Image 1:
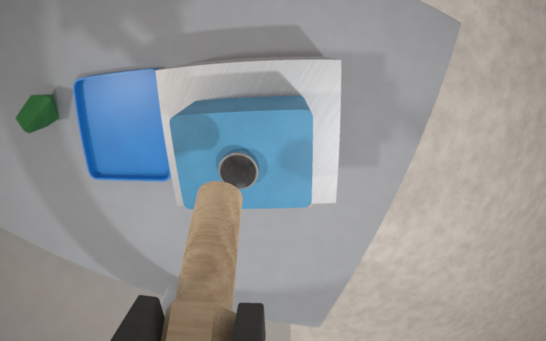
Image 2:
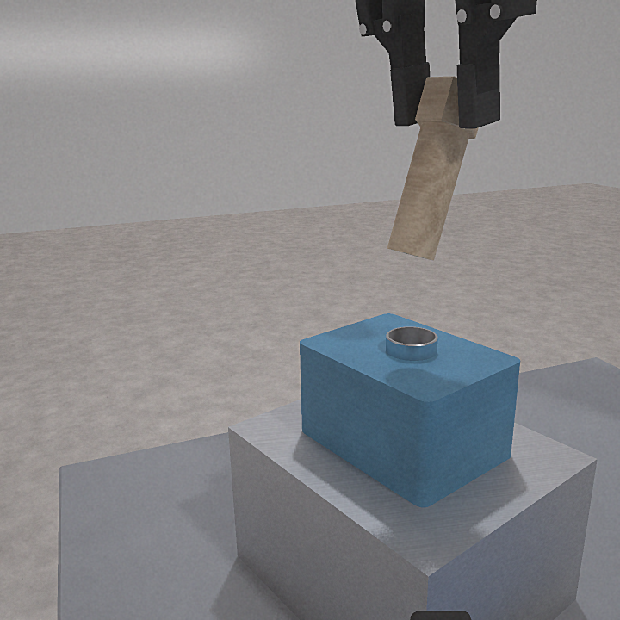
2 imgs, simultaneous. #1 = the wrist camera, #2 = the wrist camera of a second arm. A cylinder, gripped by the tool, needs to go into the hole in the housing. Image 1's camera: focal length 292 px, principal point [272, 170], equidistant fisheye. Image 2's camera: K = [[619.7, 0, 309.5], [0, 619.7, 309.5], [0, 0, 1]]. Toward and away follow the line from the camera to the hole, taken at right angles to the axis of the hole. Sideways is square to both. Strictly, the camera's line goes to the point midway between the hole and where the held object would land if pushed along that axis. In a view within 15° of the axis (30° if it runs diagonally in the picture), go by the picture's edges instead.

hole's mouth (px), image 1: [238, 172]
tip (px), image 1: [219, 196]
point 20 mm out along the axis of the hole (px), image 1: [233, 187]
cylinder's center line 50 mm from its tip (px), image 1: [204, 297]
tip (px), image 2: [410, 254]
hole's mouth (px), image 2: [411, 335]
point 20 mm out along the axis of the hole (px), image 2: [413, 295]
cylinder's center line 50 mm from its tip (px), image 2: [441, 144]
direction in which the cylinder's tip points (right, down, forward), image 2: [-0.25, 0.96, 0.11]
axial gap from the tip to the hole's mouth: 42 mm
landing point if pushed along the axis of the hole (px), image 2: [407, 340]
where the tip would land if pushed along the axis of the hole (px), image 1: [232, 163]
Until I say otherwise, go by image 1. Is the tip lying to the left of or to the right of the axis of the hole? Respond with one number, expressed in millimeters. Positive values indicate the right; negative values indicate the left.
-5
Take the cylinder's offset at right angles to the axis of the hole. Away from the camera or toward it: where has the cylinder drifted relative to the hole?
Toward it
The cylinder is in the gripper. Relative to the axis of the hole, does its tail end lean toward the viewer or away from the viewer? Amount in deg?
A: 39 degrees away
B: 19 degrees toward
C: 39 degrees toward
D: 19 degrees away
D
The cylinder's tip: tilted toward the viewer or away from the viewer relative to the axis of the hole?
toward
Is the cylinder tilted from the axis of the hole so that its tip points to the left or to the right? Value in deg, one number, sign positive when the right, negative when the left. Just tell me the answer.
-7
